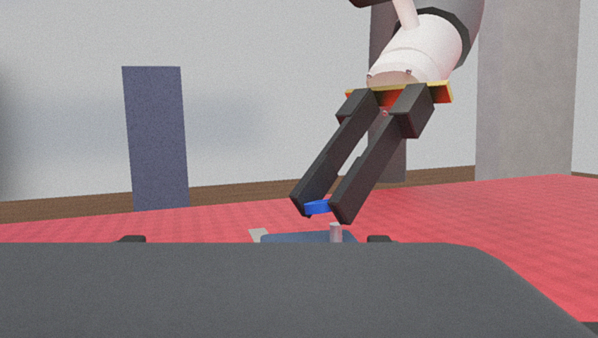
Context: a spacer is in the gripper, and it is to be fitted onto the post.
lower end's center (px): (324,210)
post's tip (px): (335,223)
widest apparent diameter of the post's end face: 13 px
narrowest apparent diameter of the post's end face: 3 px
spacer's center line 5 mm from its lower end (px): (323,203)
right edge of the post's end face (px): (341,223)
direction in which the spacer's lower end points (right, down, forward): [0.17, 0.98, -0.01]
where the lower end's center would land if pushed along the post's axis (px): (325,227)
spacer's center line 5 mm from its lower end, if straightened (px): (324,203)

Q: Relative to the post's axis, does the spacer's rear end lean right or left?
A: left

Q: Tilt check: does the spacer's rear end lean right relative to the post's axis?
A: no

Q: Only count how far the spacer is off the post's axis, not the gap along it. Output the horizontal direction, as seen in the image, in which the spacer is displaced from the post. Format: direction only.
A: left

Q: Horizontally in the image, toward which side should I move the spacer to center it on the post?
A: The right.

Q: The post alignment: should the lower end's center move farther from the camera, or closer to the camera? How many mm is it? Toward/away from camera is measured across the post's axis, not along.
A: Hard to tell from this view: somewhere between 1 mm closer and 10 mm farther. A closer look or another angle would help.

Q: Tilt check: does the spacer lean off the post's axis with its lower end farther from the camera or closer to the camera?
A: closer

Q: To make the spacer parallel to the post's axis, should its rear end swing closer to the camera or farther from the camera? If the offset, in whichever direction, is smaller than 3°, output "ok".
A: closer
